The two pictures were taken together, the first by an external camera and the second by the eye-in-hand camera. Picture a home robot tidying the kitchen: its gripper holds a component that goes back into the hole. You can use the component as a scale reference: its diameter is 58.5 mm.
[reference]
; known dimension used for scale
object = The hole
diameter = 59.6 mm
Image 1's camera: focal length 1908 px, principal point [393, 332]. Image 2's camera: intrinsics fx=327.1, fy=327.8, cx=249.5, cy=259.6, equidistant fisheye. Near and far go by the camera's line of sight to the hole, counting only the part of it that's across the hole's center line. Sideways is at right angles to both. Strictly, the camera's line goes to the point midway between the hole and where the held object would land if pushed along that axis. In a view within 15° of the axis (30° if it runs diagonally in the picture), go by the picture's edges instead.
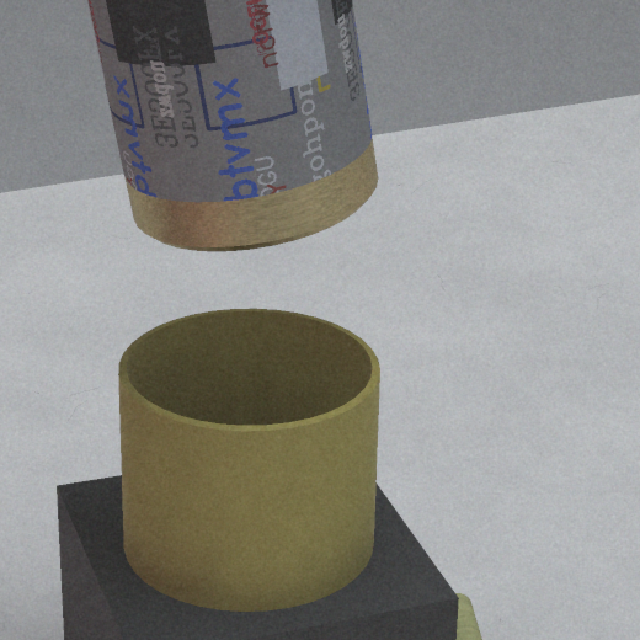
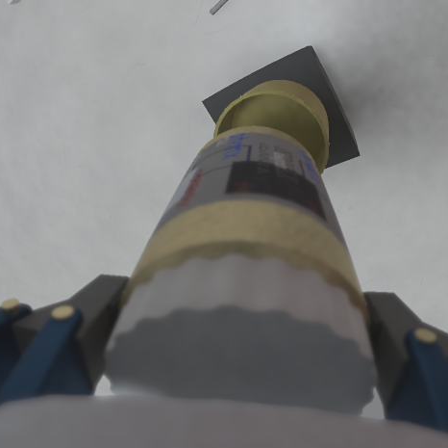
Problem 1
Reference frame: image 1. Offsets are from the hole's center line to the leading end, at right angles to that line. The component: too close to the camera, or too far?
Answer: Too far
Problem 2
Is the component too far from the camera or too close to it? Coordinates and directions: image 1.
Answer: Too far from the camera, by 6.0 mm.
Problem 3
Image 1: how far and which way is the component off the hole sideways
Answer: 1.6 mm right
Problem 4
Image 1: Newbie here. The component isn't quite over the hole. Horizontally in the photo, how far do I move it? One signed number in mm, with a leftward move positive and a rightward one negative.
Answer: +1.6 mm
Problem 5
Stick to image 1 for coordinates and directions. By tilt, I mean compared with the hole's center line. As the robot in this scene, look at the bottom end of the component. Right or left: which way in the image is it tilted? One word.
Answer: right
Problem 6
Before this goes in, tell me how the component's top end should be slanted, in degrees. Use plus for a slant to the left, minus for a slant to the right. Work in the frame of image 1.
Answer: -10°
